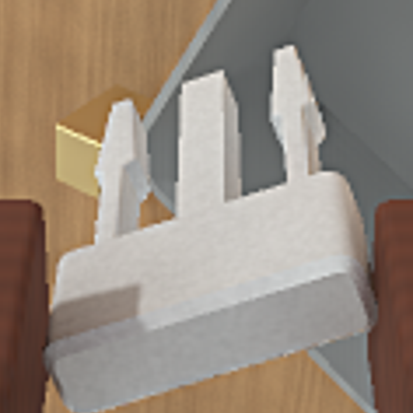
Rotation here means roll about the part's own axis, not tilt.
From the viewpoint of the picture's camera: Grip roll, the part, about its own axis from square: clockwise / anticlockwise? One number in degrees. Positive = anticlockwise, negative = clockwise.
+20
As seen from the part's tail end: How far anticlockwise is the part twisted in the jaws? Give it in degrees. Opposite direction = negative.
+20
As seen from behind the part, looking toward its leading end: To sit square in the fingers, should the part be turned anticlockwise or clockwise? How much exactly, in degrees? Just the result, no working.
Clockwise, 20°
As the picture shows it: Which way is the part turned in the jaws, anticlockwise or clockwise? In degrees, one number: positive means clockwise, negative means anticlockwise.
-20
